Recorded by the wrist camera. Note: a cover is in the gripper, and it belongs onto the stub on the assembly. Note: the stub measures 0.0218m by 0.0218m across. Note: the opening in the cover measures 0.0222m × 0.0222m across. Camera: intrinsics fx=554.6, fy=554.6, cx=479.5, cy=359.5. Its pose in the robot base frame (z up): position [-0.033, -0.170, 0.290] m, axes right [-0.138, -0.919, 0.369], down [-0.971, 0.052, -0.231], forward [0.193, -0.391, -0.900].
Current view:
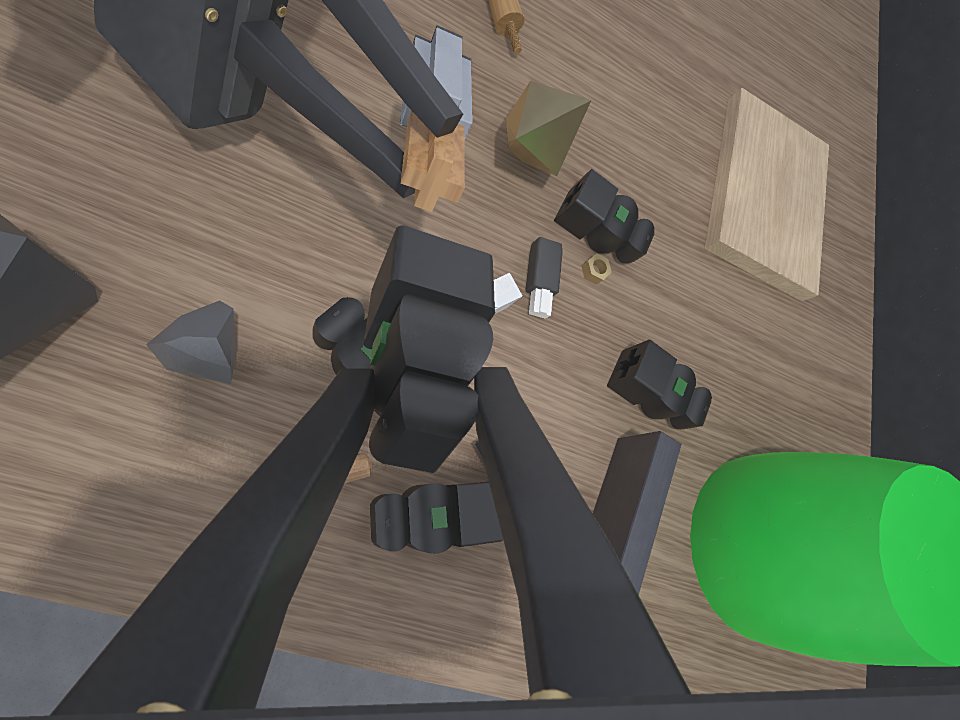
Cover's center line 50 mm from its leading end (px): (422, 414)
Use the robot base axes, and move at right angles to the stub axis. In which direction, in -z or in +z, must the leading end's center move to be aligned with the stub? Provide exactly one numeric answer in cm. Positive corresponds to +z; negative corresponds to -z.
-0.21
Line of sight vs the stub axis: 34.6 degrees
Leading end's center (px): (430, 274)
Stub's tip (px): (432, 185)
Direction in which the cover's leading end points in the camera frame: [-0.02, -0.78, 0.62]
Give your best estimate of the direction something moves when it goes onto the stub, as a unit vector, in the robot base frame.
[0.89, -0.26, -0.38]
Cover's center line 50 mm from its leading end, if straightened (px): (423, 415)
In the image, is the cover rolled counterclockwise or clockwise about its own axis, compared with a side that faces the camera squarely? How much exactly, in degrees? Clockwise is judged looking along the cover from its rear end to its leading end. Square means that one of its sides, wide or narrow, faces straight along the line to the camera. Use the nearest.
Clockwise, 17.6 degrees
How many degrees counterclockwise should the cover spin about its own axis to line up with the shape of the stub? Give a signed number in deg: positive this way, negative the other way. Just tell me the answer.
0.6
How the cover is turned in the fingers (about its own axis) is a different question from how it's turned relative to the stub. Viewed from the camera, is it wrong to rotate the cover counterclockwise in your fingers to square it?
No
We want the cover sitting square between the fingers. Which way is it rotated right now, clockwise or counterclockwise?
Right now it's rotated clockwise, by 22.8°.
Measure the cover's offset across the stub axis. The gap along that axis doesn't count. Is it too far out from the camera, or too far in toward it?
Too far in toward the camera, 2.2 mm.
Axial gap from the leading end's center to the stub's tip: 4.84 cm
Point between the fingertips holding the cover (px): (424, 385)
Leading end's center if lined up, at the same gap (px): (427, 279)
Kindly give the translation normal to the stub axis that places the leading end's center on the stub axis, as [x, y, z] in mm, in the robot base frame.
[-0.8, 0.3, -2.1]
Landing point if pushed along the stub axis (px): (434, 180)
